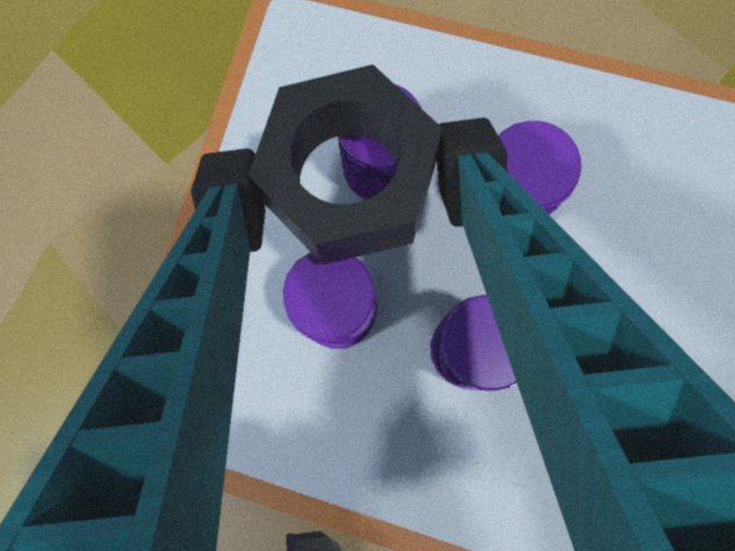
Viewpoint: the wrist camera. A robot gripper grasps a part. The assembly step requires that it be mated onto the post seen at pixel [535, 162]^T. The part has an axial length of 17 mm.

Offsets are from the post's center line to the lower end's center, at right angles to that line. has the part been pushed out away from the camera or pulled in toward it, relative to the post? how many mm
pulled in toward the camera, 16.6 mm

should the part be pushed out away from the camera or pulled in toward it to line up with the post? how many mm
pushed out away from the camera, 16.6 mm

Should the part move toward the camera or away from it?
away

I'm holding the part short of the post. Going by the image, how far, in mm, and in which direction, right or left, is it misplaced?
35.9 mm, left

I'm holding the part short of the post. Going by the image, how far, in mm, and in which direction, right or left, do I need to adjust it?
35.9 mm, right

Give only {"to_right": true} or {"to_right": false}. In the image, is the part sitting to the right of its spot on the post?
{"to_right": false}

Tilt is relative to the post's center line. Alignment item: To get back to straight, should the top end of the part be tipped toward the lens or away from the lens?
The top end should be tipped 4° toward the lens.

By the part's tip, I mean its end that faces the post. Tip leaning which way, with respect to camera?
Toward the camera.

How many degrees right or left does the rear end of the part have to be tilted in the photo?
2° right.

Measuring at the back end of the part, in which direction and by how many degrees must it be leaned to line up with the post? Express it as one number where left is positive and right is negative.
-2°
